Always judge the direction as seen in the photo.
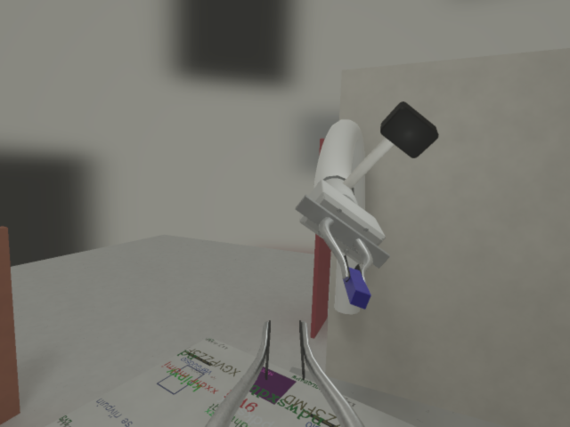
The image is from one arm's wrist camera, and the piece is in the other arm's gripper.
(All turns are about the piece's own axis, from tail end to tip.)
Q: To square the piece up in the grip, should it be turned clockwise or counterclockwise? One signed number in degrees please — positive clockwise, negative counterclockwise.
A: 17
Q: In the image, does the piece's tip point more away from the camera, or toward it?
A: toward
